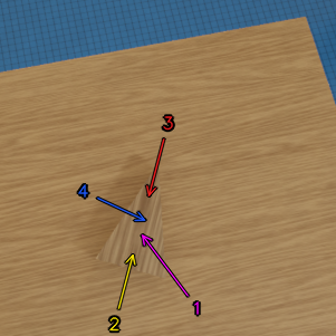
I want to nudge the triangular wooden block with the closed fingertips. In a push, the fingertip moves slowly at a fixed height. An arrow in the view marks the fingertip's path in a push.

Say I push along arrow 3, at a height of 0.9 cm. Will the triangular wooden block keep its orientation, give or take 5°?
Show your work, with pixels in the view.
The push goes from (163, 138) to (149, 195).
In the view, it goes mostly down.
The center of mass is at (139, 232).
The push's line passes through the center of mass.
Pushing down, through the center of mass, slides it with almost no turn.
Answer: Yes
